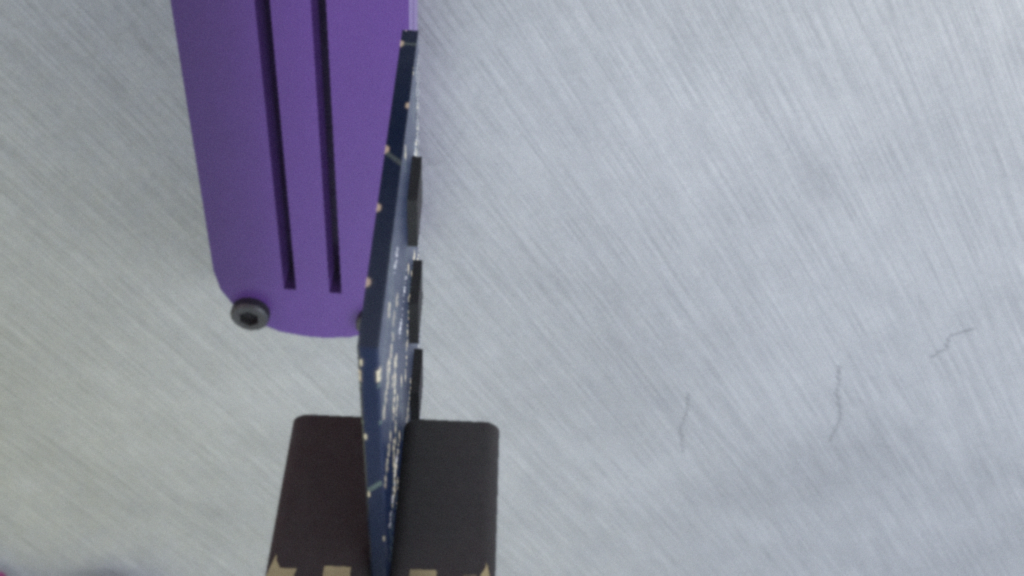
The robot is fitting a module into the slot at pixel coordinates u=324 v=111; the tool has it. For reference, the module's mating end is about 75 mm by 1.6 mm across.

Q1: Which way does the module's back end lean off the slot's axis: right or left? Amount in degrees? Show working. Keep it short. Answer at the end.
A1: Leading end at [413, 295]
30 mm back along its center line: [392, 500]
If it were straight, that would be at [382, 501]
The difference has a component of 9.9 px right
At about 9.65 px/mm, that's 9.9 / 9.65 = 1.0 mm
Its back end leans asin(1.0 / 30) = 2° that way, so its leading end points left
Answer: 2 degrees right
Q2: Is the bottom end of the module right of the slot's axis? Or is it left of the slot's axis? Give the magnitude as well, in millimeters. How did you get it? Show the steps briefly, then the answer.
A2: Leading end at [413, 295], slot at [324, 111]
Gap along the axis ≈ 38.3 mm
Pushed straight in, it lands at [442, 106]
Its miss has a component of 114.1 px right
Scale that way ≈ 6.98 px/mm
Offset = 114.1 / 6.98 = 16.3 mm
Answer: 16.3 mm right
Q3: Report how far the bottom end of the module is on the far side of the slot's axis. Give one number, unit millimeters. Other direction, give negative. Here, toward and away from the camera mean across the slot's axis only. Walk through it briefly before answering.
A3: Leading end at [413, 295], slot at [324, 111]
Gap along the axis ≈ 38.3 mm
Pushed straight in, it lands at [442, 106]
Its miss has a component of 30.4 px closer to the camera
Scale that way ≈ 5.53 px/mm
Offset = 30.4 / 5.53 = 5.5 mm
Answer: -5.5
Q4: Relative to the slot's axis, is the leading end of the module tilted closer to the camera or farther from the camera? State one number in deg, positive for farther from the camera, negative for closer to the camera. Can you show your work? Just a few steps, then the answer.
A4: If it were straight, the module would be seen about 46° from end-on
It's seen about 45° from end-on
Its back end leans 46 - 45 = 1° closer to the camera, so its leading end points farther from the camera
Answer: 1
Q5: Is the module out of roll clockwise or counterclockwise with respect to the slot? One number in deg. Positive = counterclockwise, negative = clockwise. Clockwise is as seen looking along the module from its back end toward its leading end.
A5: 1
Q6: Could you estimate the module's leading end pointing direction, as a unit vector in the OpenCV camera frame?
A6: [0.02, -0.70, 0.71]
